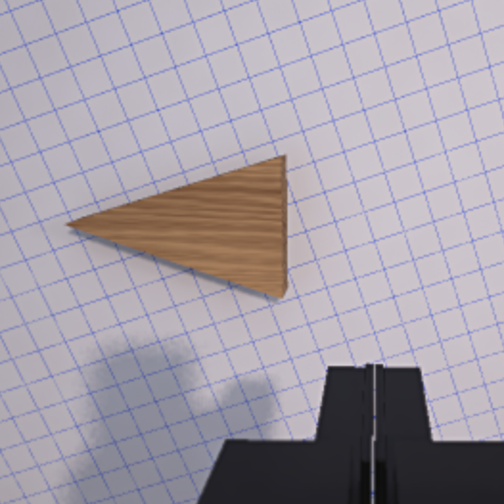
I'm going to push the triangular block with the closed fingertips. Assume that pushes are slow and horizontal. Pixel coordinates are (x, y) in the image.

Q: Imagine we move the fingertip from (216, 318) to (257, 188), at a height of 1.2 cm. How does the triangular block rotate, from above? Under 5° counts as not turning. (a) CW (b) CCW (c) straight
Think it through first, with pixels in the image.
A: In the image, it goes mostly up.
The center of mass is at (214, 224).
The push's line passes right of the center of mass.
Pushing up, right of the center of mass, turns it counterclockwise.
Answer: b
